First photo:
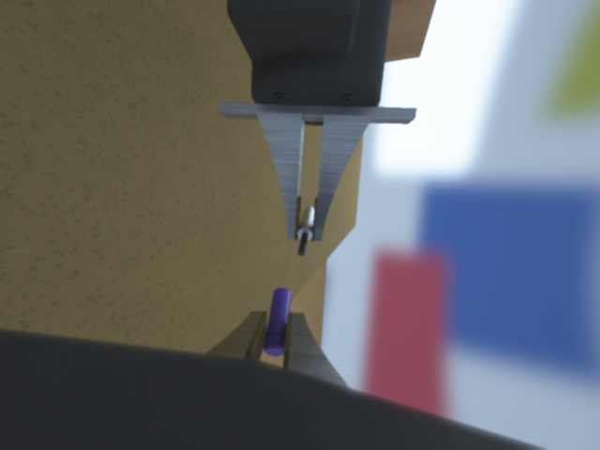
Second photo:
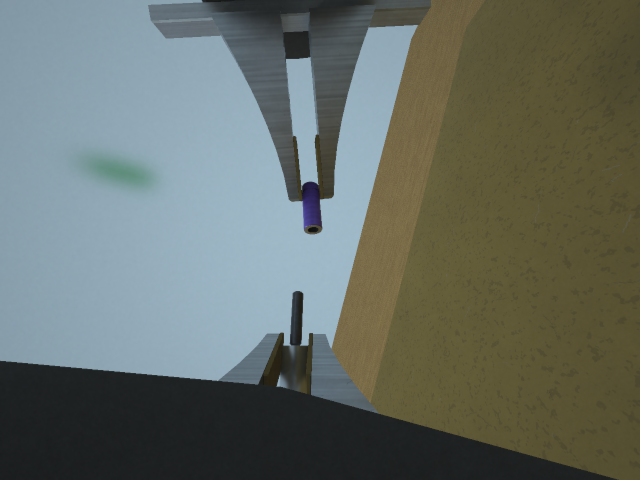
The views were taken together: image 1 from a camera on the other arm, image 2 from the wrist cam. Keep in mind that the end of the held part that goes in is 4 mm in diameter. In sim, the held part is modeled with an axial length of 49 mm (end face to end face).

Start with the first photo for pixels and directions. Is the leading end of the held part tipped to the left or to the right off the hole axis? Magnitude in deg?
Left, 4.6 deg

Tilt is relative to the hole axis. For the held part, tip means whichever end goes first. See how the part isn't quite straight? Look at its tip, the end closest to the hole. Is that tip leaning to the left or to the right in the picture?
Left

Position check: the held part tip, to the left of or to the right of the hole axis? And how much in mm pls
Right, 7 mm

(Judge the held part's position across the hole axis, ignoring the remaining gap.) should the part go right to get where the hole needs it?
no

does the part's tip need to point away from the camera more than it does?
yes

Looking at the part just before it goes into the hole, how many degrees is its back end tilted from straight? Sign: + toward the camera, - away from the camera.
-2.8°
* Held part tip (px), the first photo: x=301, y=254
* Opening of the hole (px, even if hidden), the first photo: x=282, y=293
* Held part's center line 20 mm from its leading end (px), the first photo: x=305, y=232
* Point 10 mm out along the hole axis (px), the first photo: x=284, y=275
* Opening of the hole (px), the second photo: x=313, y=229
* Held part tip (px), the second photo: x=298, y=291
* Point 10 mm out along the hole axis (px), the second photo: x=314, y=251
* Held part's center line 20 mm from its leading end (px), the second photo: x=295, y=352
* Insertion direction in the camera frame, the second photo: [-0.07, -0.87, 0.48]
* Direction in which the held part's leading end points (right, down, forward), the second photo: [0.01, -0.90, 0.43]
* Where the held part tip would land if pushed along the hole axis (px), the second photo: x=296, y=232
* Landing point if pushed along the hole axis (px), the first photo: x=298, y=295

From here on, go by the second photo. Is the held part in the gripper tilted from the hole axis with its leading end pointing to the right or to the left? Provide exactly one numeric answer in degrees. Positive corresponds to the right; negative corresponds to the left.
4.3

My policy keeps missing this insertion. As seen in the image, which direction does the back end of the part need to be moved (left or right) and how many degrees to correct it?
Right, 4.3 degrees
